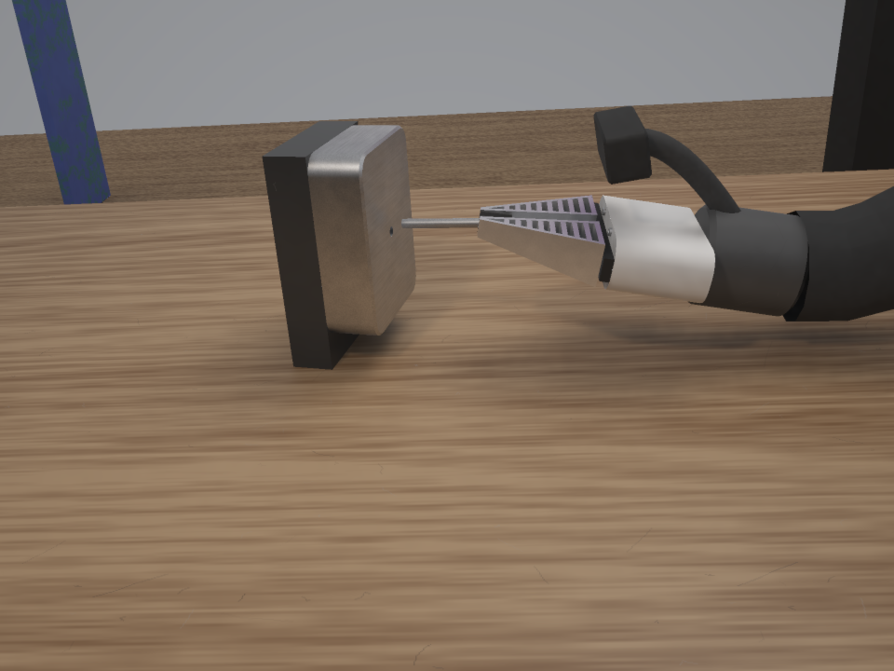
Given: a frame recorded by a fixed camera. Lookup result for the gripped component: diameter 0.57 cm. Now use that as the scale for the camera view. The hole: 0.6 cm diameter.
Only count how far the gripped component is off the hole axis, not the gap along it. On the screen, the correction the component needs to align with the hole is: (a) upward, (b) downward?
(b) downward
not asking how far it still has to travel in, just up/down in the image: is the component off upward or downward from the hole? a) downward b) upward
b
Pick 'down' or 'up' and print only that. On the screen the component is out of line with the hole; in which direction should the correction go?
down
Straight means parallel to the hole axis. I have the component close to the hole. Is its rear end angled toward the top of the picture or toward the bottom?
Top
